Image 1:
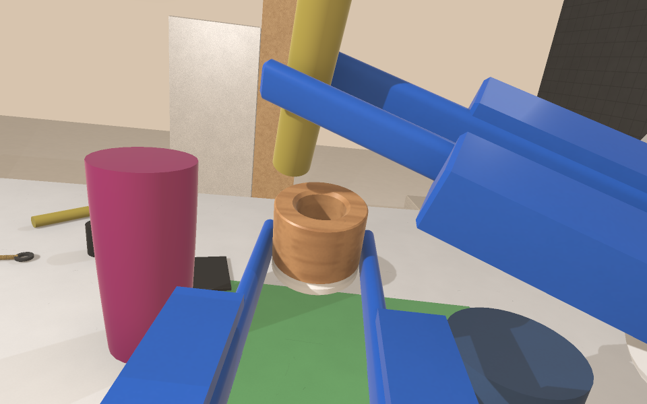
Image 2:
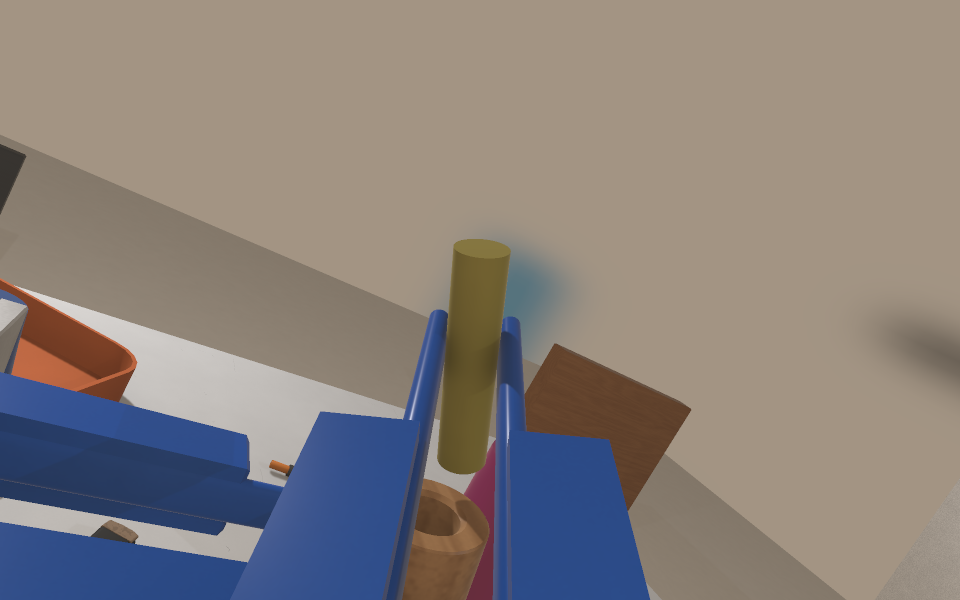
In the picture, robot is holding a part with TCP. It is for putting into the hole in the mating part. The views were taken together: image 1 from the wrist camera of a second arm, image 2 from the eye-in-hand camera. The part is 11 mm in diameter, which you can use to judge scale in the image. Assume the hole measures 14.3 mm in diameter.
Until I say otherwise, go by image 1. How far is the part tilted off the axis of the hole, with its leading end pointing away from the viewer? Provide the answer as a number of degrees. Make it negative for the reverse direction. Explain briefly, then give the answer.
If it were straight, the part would be seen about 64° from end-on
It's seen about 48° from end-on
Its back end leans 64 - 48 = 16° toward the viewer, so its leading end points away from the viewer
=> +16
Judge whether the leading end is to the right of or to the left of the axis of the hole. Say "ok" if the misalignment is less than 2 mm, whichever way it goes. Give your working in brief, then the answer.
Leading end at [291, 163], hole at [321, 204]
Gap along the axis ≈ 7.5 mm
Pushed straight in, it lands at [290, 185]
Its miss has a component of 32.7 px to the left
Scale that way ≈ 3.45 px/mm
Offset = 32.7 / 3.45 = 9.5 mm
=> left
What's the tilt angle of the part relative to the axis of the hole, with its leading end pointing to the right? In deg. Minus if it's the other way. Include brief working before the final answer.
Leading end at [291, 163]
30 mm back along its center line: [310, 70]
If it were straight, that would be at [298, 55]
The difference has a component of 14.1 px to the right
At about 4.12 px/mm, that's 14.1 / 4.12 = 3.4 mm
Its back end leans asin(3.4 / 30) = 7° that way, so its leading end points to the left
=> -7
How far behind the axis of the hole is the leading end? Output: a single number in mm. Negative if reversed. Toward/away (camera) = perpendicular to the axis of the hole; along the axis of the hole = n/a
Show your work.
Image 1: leading end at [291, 163], hole at [321, 204]
Image 2: leading end at [461, 458], hole at [429, 510]
Let g be the gap along the axis, d the offset away from image 1's camera, and s the offset to the right in image 1
s ≈ -9.5 mm
In image 1 it looks 10.8 mm out along the axis: 0.86 g + 0.51 d + 0.02 s = 10.8
In image 2 it looks 3.1 mm across the axis (right is positive): 0.87 d + 0.49 s = 3.1
Solving: g = 7.5 mm, d = 8.9 mm
=> +8.9
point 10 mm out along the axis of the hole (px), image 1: [325, 172]
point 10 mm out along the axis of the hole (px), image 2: [443, 468]
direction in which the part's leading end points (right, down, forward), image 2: [-0.09, 0.90, 0.42]
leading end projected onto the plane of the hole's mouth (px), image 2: [451, 487]
